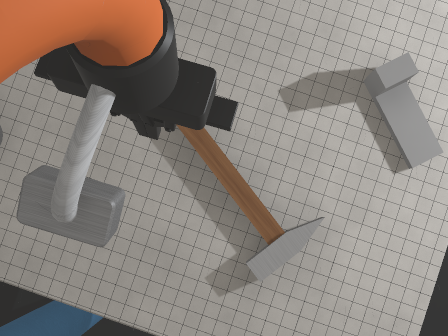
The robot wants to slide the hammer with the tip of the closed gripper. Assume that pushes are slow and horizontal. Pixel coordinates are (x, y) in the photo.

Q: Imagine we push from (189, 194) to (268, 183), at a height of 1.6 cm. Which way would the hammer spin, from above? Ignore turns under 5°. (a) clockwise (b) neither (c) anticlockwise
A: a
